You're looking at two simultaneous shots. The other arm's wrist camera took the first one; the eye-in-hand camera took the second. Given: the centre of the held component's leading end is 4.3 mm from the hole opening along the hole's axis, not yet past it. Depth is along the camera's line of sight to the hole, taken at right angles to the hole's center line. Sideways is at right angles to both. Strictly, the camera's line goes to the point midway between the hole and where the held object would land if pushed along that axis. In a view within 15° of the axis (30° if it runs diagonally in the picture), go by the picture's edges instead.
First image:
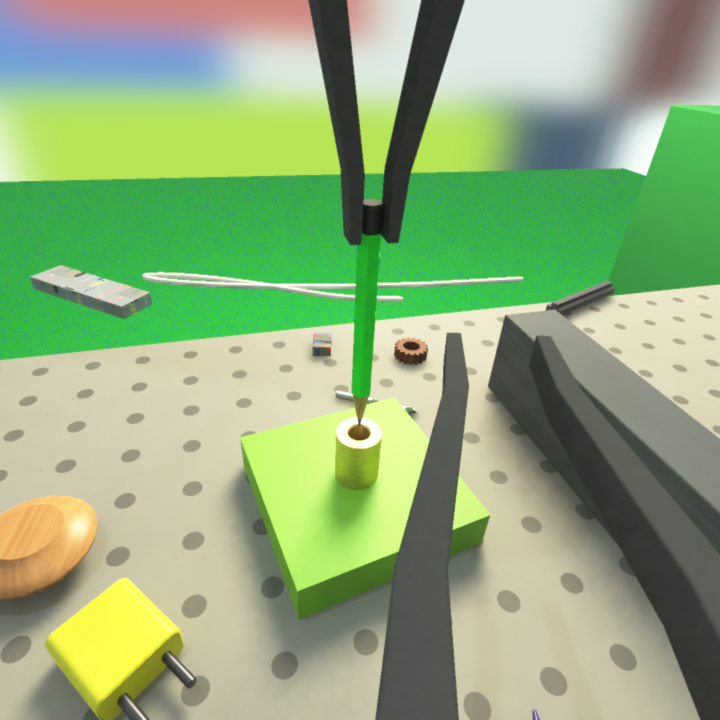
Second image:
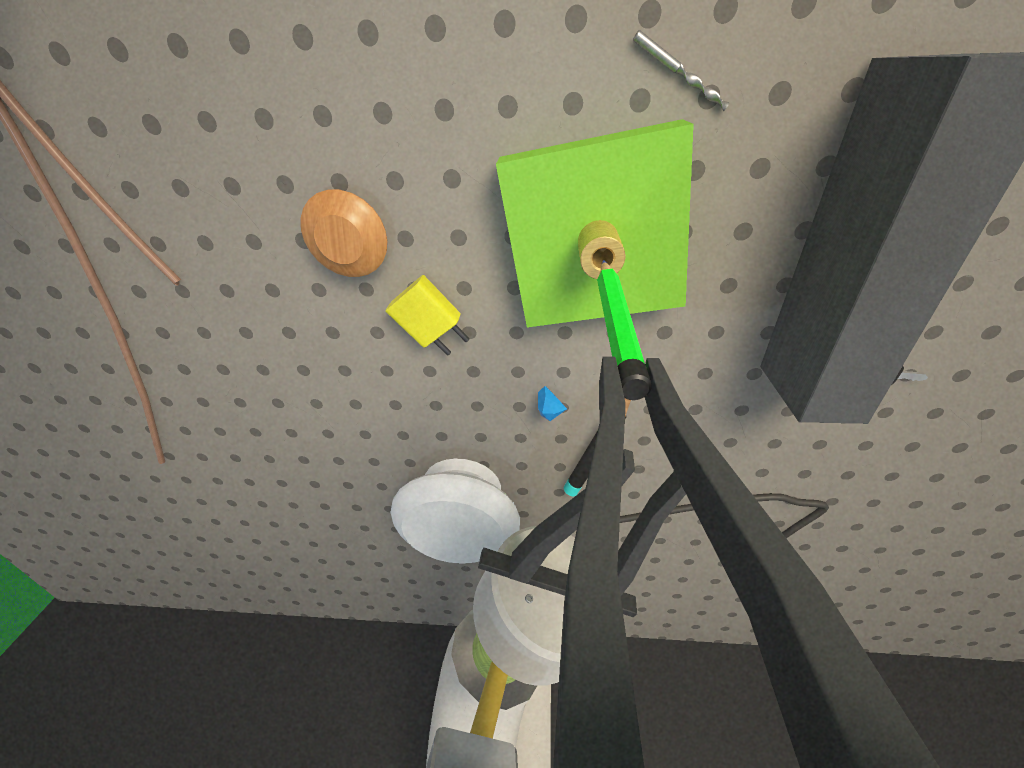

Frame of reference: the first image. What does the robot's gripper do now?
It's lined up and straight, so guide it straight in.
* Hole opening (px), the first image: [359, 432]
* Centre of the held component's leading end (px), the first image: [359, 425]
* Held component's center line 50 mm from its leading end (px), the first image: [363, 341]
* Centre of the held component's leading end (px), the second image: [603, 261]
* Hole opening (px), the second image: [602, 259]
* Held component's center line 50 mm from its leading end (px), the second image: [614, 303]
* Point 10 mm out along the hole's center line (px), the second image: [604, 266]
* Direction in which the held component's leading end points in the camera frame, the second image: [0.09, -0.59, 0.80]
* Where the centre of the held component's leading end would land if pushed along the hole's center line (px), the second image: [602, 258]
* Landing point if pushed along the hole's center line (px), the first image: [358, 431]
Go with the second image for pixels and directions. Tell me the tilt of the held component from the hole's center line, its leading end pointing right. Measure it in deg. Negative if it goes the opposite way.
0
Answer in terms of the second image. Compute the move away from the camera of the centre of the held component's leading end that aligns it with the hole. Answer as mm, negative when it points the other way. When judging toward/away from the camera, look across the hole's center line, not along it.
0.2
